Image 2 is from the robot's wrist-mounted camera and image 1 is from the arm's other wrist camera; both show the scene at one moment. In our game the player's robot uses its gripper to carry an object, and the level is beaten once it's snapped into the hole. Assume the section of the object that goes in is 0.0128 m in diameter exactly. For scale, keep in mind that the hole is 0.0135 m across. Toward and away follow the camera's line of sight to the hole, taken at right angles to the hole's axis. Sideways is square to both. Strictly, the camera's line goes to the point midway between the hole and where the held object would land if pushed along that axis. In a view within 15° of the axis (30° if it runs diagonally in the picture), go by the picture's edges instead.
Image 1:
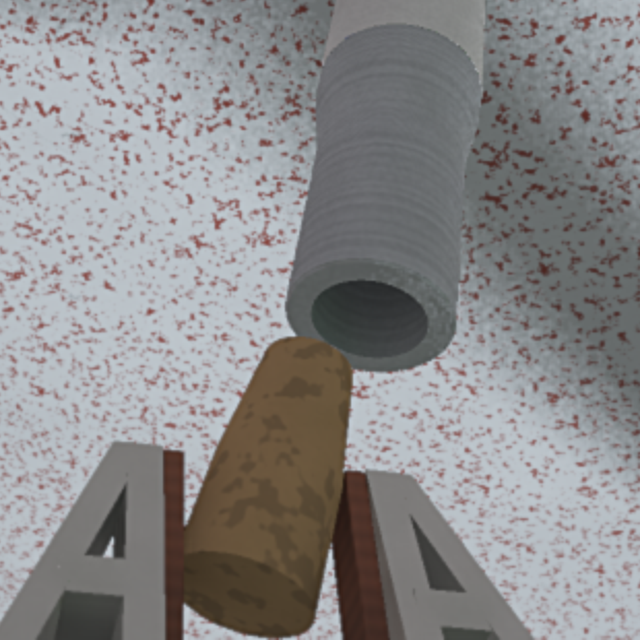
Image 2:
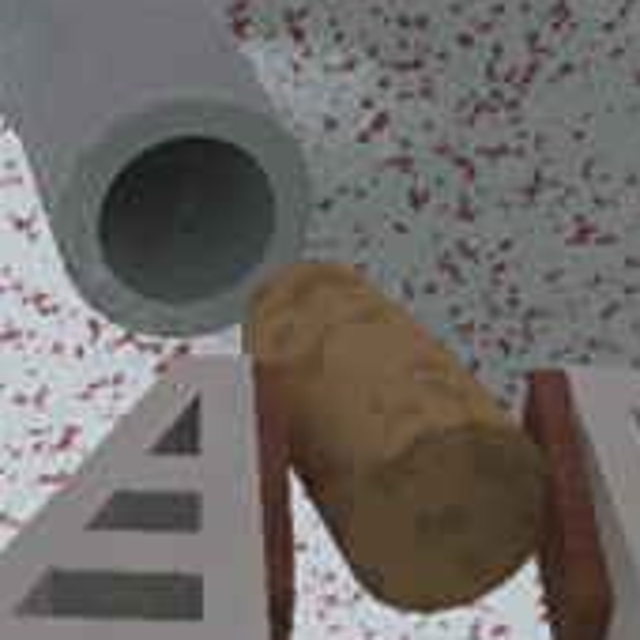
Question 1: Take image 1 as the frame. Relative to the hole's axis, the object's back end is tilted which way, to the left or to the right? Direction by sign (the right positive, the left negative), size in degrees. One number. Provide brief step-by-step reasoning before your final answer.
Tip at [308, 367]
20 mm back along its center line: [259, 532]
If it were straight, that would be at [277, 539]
The difference has a component of 19.0 px to the left
At about 10.85 px/mm, that's 19.0 / 10.85 = 1.8 mm
Its back end leans asin(1.8 / 20) = 5° that way, so its tip points to the right
Final answer: -5

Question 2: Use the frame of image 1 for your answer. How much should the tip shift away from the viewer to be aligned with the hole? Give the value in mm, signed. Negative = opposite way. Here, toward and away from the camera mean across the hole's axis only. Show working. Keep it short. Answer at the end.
Image 1: tip at [308, 367], hole at [369, 320]
Image 2: tip at [306, 321], hole at [187, 222]
Let g be the gap along the axis, d the offset away from image 1's camera, and s the offset to the right in image 1
s ≈ -5.8 mm
In image 1 it looks 5.9 mm out along the axis: 0.76 g + 0.65 d + 0.02 s = 5.9
In image 2 it looks 9.9 mm out along the axis: 0.45 g - 0.86 d - 0.22 s = 9.9
Solving: g = 11.4 mm, d = -4.1 mm
Final answer: 4.1

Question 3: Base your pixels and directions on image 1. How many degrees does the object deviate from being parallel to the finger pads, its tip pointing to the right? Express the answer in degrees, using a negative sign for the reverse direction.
16
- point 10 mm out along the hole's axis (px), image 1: [359, 390]
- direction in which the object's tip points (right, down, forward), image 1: [0.28, -0.62, 0.73]
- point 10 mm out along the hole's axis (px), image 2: [215, 281]
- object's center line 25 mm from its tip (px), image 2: [441, 507]
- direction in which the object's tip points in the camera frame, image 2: [-0.25, -0.56, 0.79]
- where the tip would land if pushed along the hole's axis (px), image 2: [270, 253]
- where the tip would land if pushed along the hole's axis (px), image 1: [322, 288]

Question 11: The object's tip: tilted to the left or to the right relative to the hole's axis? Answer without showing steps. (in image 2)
left
